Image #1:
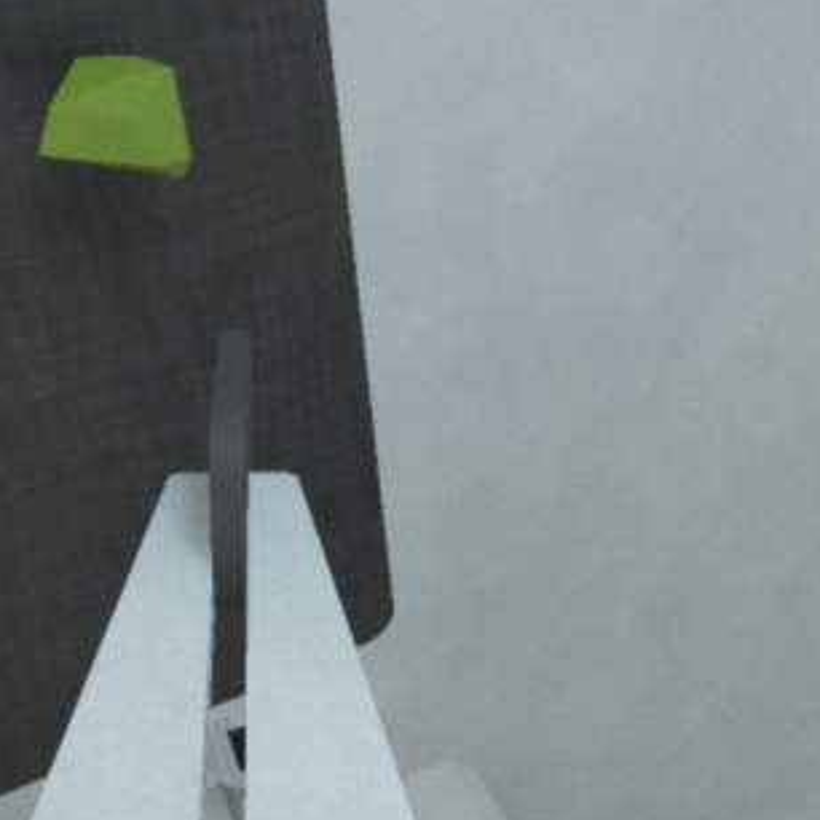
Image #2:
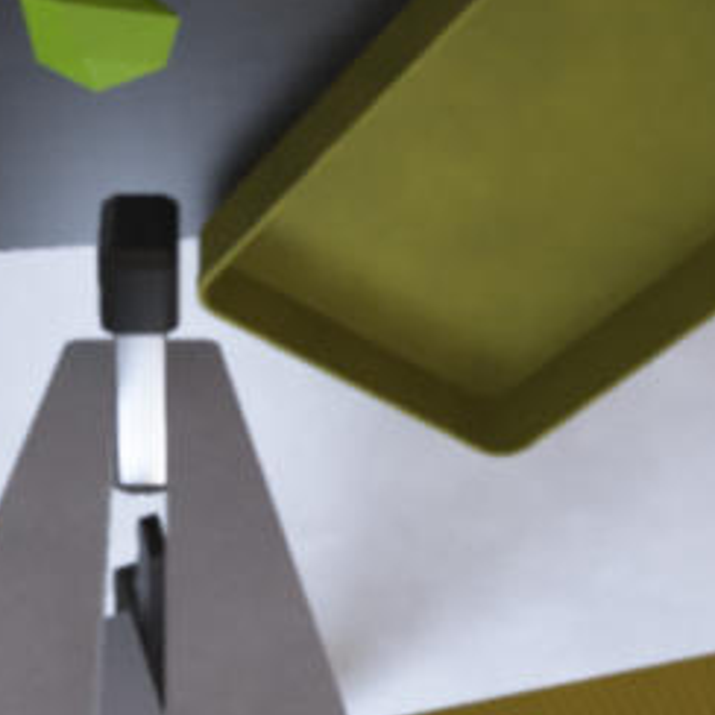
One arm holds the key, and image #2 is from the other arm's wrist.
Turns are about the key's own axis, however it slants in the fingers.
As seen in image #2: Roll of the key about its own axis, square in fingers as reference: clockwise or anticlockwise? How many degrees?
1.4° anticlockwise
